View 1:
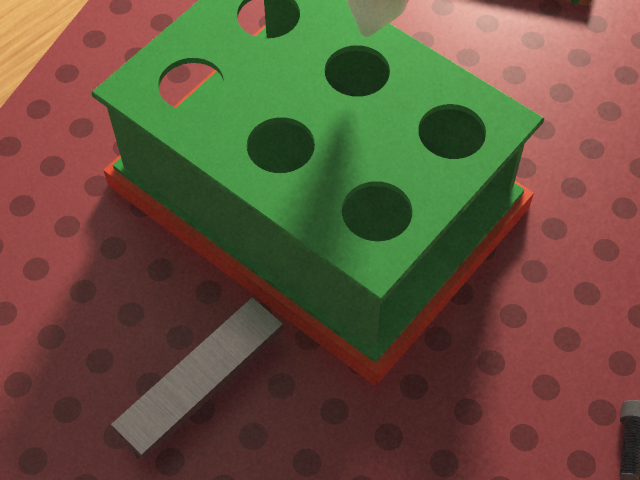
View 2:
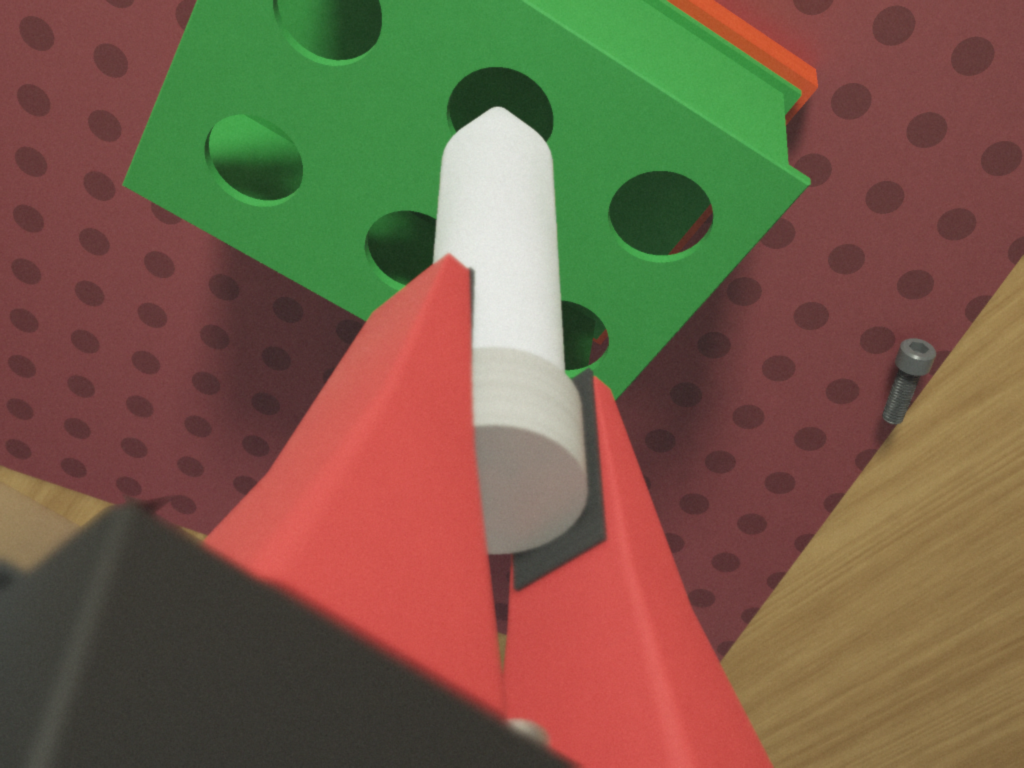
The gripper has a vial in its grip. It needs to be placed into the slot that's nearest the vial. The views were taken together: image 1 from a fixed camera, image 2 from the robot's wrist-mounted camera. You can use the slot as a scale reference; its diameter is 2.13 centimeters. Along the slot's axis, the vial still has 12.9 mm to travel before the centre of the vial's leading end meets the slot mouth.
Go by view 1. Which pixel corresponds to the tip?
(366, 30)
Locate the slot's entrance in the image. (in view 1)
(357, 70)
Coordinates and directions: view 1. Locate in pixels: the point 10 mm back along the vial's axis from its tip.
(372, 11)
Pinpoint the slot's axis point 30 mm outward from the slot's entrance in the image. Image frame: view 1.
(359, 7)
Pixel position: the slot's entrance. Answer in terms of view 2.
(499, 118)
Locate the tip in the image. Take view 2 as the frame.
(497, 119)
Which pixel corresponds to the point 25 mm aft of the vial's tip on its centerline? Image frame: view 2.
(496, 192)
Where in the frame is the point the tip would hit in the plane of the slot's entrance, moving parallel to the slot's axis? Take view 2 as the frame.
(508, 89)
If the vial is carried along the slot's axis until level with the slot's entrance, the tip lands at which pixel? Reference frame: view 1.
(365, 56)
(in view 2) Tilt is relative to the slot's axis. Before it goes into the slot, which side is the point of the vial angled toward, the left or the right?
It's angled toward the left.
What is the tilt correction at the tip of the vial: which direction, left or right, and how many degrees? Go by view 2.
Right, 10°
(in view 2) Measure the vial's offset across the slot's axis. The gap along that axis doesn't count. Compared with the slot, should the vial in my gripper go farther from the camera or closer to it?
It should go farther from the camera.
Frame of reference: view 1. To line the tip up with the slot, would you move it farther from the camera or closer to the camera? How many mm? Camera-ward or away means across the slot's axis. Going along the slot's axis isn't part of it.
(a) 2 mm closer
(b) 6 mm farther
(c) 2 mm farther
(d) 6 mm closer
d
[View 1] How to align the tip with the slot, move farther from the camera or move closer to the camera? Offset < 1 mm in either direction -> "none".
Closer
